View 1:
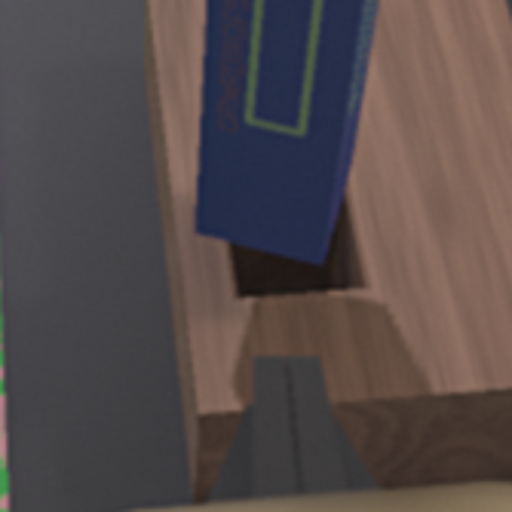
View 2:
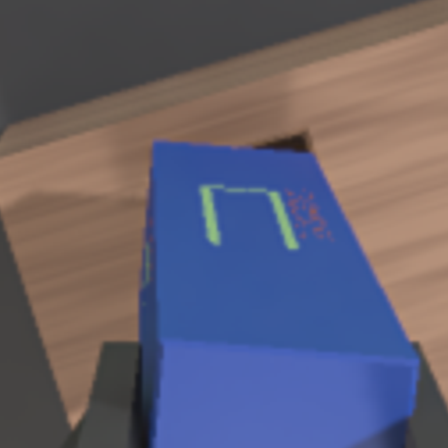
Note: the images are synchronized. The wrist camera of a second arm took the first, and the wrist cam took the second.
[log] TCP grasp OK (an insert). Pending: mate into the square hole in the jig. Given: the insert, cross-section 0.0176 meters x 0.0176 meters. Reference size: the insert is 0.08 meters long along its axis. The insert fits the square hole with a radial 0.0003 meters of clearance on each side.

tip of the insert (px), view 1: [274, 202]
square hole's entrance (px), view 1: [293, 239]
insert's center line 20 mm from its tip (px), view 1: [285, 101]
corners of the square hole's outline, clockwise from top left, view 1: [223, 193], [345, 185], [365, 286], [237, 295]
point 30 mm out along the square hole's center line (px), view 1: [310, 100]
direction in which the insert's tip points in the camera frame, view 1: [-0.05, 0.62, 0.79]
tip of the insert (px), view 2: [225, 224]
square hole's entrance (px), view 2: [250, 229]
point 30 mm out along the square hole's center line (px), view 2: [257, 292]
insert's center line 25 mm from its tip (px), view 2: [236, 279]
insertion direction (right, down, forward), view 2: [0.00, -0.20, 0.98]
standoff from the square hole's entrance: 11.7 mm
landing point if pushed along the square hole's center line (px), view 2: [224, 203]
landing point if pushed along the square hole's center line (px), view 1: [268, 252]
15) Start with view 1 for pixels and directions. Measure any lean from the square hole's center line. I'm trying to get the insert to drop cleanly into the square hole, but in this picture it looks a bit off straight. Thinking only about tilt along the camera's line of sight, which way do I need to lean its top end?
Toward the camera
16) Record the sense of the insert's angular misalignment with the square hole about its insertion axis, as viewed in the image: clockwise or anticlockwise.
clockwise
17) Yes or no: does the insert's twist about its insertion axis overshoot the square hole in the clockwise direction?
Yes
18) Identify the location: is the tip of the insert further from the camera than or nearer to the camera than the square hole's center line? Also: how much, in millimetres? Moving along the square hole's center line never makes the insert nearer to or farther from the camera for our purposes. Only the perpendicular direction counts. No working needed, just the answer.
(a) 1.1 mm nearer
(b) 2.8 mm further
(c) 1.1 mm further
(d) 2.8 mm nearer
d
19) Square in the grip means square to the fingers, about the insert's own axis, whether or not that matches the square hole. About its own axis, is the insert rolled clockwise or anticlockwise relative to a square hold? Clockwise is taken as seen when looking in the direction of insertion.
clockwise
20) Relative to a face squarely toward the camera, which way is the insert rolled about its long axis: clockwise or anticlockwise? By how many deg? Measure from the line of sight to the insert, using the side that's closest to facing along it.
9.5° clockwise
